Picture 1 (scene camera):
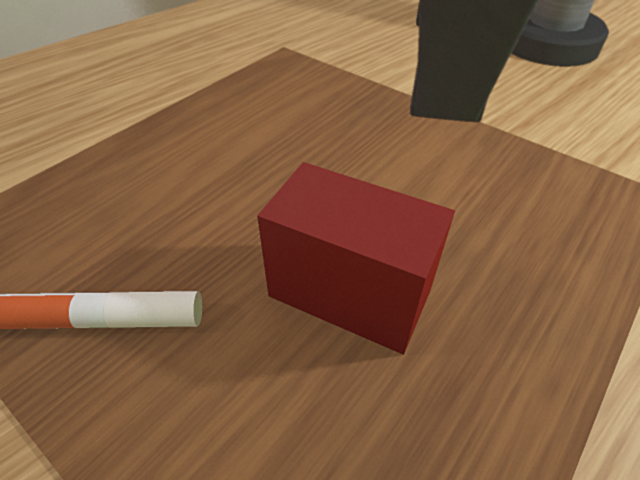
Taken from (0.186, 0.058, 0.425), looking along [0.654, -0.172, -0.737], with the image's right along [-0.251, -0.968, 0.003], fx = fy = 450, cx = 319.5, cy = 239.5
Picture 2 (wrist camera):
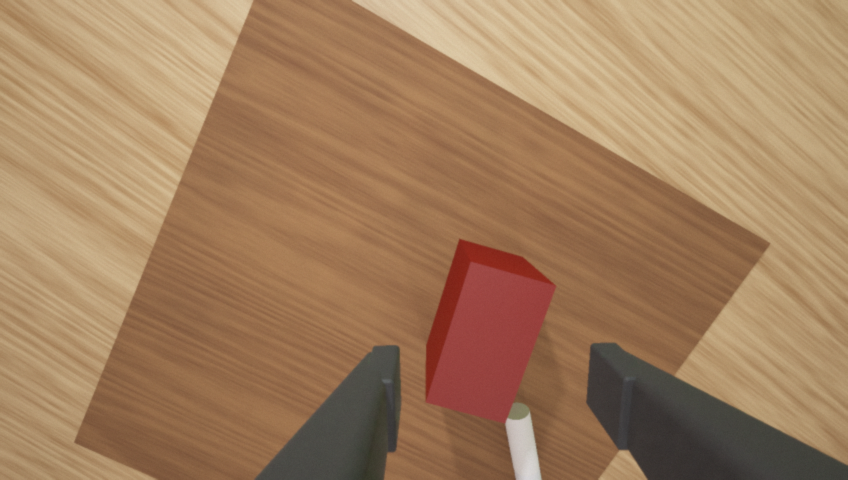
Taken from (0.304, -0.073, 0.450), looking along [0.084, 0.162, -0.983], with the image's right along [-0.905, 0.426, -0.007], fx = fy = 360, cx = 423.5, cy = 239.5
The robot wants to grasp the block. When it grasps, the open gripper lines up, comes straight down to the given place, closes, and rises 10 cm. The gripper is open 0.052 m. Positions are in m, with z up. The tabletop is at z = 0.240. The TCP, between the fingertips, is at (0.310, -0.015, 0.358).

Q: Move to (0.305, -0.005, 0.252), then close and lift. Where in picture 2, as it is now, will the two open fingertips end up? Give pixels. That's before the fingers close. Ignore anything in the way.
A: (429, 285) and (521, 284)

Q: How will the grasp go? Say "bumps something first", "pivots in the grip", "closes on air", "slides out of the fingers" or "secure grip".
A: bumps something first
